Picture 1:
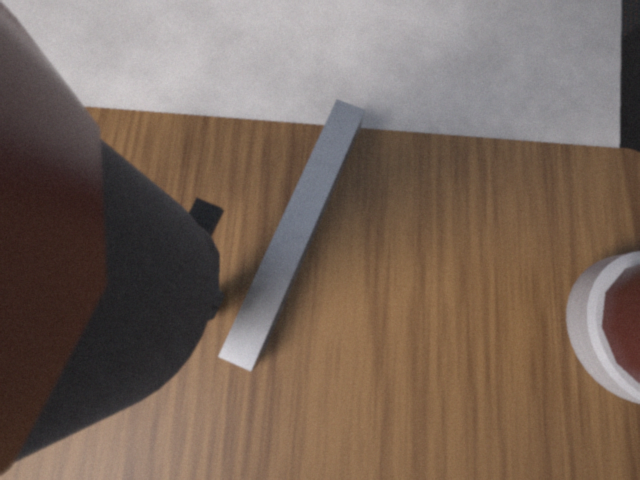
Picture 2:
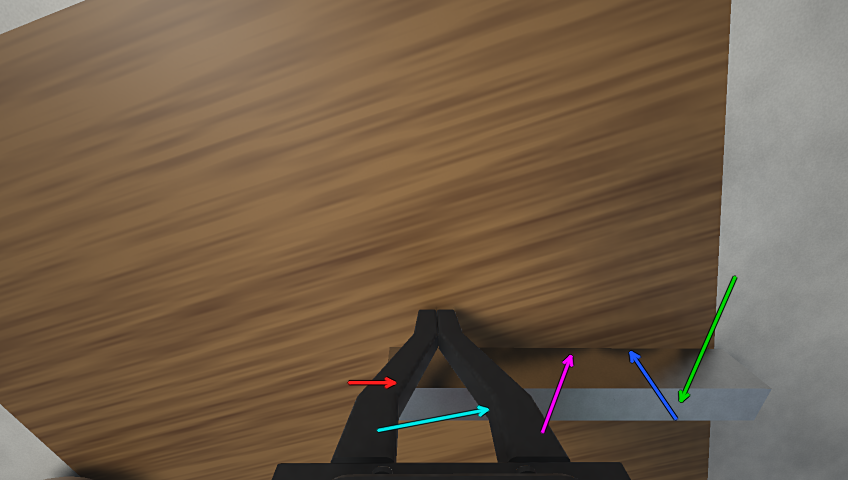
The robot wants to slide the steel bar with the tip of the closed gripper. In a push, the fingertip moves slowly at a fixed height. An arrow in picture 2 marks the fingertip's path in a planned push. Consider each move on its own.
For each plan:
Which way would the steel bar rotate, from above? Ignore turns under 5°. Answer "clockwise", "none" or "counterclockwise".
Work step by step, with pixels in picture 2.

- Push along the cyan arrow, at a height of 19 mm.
Center of mass: [564, 382]
Path: [378, 430] to [487, 409]
The line of the push goes through the center of mass.
That leaves almost no lever to turn it.
Answer: none

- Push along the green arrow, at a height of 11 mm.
Center of mass: [564, 382]
Path: [734, 277] to [681, 400]
Looking along the push, its line passes 62 mm left of the center of mass.
Pushing on the left turns it clockwise.
Answer: clockwise
